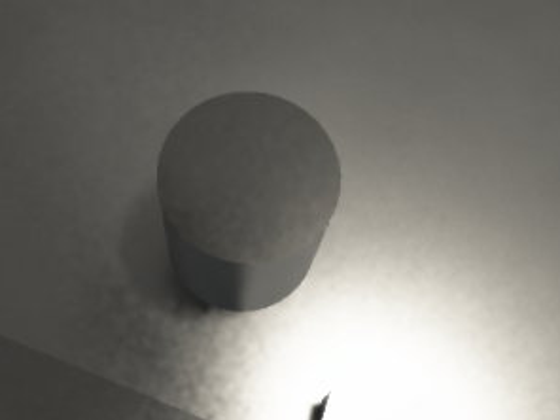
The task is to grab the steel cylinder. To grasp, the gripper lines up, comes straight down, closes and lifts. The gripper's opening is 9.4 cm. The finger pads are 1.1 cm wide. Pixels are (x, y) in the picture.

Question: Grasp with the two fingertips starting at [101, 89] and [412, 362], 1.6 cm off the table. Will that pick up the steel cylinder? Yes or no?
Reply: Yes
